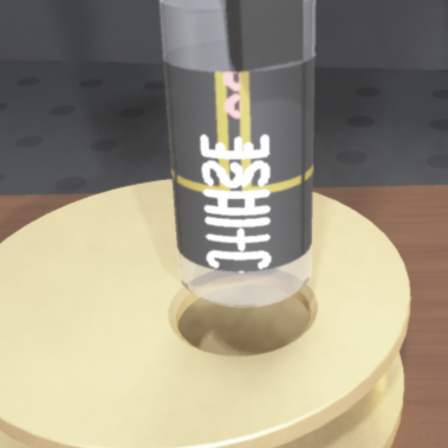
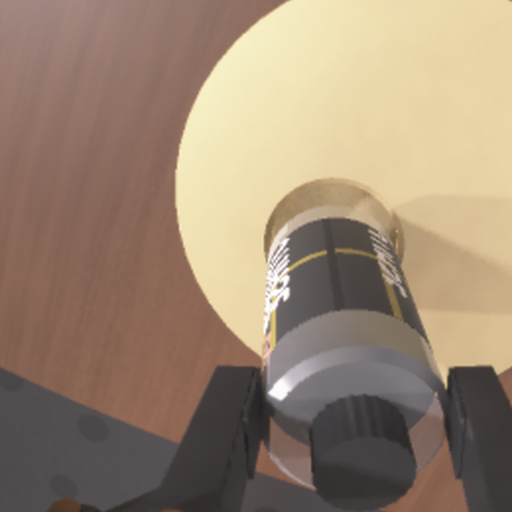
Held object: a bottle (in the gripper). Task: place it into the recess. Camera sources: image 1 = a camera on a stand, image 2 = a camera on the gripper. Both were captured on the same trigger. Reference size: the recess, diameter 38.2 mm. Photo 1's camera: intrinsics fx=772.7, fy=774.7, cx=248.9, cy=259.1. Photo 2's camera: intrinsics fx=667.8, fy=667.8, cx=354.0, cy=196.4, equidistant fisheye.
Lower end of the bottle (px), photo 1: (245, 277)
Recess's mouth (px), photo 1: (242, 307)
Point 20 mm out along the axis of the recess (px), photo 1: (238, 247)
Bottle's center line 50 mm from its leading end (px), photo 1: (240, 97)
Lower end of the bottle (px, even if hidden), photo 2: (331, 262)
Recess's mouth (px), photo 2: (333, 246)
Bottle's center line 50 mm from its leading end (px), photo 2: (346, 358)
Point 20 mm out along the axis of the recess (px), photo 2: (331, 271)
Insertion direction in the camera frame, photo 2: [0.00, -0.27, 0.96]
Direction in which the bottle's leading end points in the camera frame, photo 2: [-0.09, -0.33, 0.94]
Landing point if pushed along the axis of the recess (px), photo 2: (332, 250)
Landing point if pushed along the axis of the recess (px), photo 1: (247, 307)
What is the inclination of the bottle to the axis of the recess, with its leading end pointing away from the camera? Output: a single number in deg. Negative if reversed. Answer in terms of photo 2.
-3
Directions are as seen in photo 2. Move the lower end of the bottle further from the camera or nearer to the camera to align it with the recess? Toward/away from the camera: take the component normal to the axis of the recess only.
Nearer
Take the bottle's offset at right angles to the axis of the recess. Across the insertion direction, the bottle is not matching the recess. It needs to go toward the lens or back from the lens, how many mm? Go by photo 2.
Toward the lens, 1.3 mm.
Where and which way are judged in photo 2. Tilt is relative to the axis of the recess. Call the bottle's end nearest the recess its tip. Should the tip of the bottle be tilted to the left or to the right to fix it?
The tip should be tilted to the right.
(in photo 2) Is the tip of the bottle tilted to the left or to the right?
The tip is tilted to the left.
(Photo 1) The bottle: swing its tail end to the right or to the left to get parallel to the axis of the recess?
Left
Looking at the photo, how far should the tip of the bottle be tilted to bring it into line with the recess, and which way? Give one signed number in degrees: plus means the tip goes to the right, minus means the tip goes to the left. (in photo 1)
2°
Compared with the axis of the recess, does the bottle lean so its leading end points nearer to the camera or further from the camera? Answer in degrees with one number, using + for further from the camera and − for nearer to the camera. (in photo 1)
-6
